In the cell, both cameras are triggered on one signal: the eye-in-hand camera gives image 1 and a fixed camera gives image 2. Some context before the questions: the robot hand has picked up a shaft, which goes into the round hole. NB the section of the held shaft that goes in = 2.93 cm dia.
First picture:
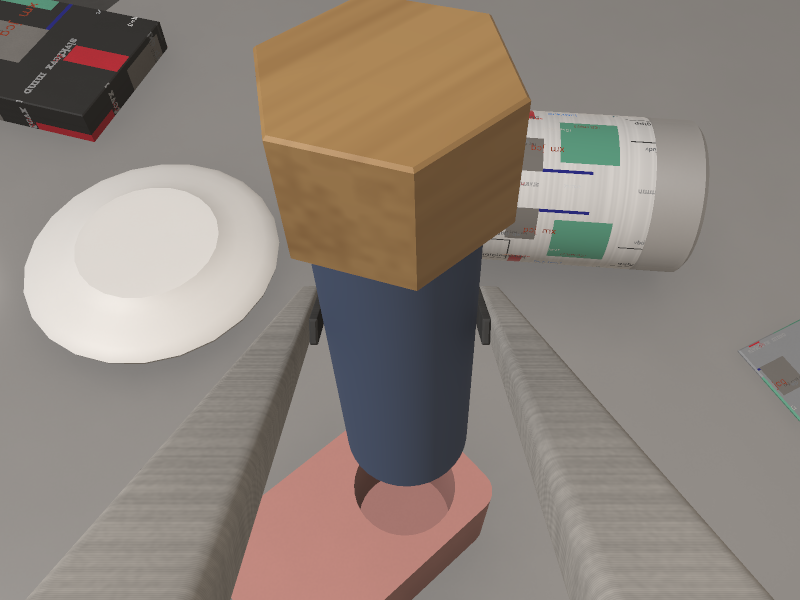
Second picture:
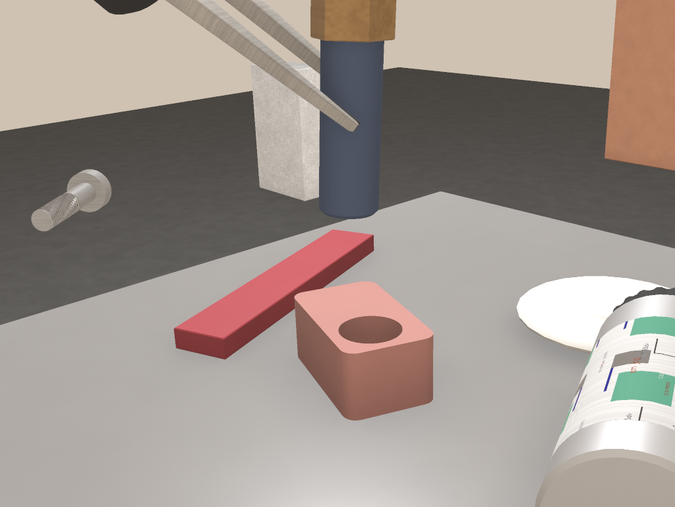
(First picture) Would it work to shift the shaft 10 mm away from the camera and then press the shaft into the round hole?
No. Tilt the shaft's back end 2.1 deg right and 2.5 deg toward the camera, pivoting on its tip. Then make that move, and slide it straight in.
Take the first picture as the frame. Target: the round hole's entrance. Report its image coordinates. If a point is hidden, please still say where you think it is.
(404, 484)
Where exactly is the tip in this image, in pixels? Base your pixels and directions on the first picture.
(407, 433)
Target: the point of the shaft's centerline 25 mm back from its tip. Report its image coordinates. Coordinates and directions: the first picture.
(404, 382)
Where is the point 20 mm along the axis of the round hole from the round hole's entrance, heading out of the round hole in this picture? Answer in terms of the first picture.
(404, 461)
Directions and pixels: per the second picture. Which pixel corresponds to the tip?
(348, 211)
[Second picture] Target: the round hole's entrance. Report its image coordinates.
(370, 329)
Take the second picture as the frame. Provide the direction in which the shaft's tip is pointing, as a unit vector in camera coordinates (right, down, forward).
[-0.02, 0.94, 0.33]
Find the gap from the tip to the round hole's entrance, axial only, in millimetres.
62 mm
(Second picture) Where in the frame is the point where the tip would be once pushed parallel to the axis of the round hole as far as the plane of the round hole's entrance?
(352, 327)
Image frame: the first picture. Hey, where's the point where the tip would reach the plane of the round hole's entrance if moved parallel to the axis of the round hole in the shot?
(405, 513)
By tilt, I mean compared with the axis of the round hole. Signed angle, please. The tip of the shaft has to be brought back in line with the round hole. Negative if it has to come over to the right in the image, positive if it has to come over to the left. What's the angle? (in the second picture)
-3.1°
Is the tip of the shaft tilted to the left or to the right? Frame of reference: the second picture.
The tip is tilted to the left.
